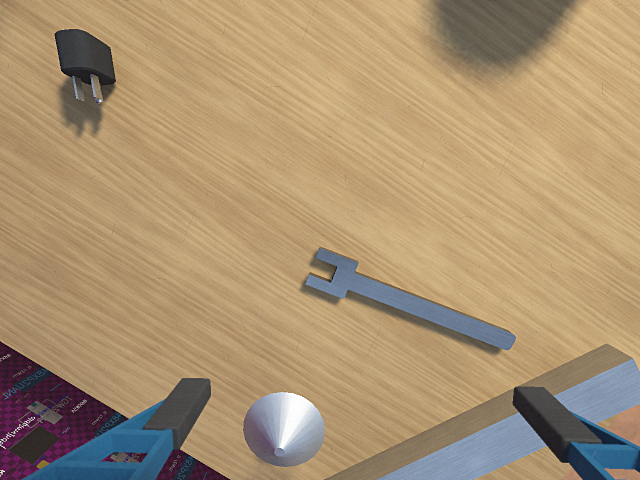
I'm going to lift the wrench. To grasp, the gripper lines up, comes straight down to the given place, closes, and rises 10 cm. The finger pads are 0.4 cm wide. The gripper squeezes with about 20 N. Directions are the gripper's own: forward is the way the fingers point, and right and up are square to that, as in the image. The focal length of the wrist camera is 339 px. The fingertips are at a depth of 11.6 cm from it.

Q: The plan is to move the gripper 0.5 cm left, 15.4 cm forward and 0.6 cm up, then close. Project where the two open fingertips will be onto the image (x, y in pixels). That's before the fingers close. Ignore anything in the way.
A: (272, 269) and (403, 270)

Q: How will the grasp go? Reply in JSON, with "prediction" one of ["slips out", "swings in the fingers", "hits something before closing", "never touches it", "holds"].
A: {"prediction": "holds"}

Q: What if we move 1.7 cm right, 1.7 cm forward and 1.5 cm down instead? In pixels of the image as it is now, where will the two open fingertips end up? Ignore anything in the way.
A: (269, 399) and (530, 406)

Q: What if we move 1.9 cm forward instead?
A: (228, 360) and (486, 366)
